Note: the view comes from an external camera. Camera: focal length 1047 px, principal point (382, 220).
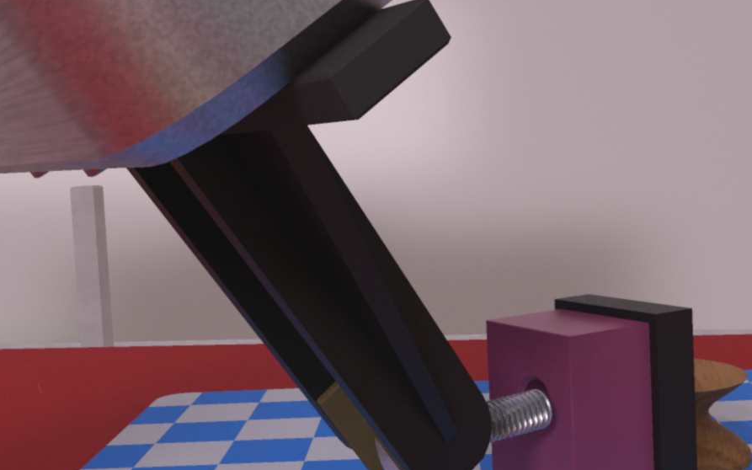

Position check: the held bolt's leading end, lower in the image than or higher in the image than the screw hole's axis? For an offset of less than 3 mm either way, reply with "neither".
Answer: neither

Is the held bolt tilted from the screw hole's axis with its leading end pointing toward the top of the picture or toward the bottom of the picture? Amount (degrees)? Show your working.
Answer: Leading end at (540, 408)
10 mm back along its center line: (499, 418)
If it were straight, that would be at (499, 416)
The difference has a component of 2.0 px toward the bottom of the picture
At about 5.26 px/mm, that's 2.0 / 5.26 = 0.4 mm
Its back end leans asin(0.4 / 10) = 2° that way, so its leading end points toward the top of the picture
Answer: 2° up

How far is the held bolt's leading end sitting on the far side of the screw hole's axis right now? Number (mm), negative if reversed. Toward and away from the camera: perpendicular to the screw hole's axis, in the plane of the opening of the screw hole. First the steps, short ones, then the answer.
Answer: Leading end at (540, 408), screw hole at (534, 401)
Gap along the axis ≈ 3.2 mm
Pushed straight in, it lands at (553, 405)
Its miss has a component of 17.4 px to the near side
Scale that way ≈ 2.98 px/mm
Offset = 17.4 / 2.98 = 5.8 mm
Answer: -5.8

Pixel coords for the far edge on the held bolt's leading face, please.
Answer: (529, 410)

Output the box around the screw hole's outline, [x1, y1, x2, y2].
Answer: [520, 380, 548, 423]

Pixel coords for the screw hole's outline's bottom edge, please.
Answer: (539, 423)

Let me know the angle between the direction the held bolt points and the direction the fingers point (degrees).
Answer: 58

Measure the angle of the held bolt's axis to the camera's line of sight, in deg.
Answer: 55

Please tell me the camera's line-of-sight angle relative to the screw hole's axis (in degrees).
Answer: 54

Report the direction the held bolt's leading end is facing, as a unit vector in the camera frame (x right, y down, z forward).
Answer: [0.87, -0.12, 0.49]
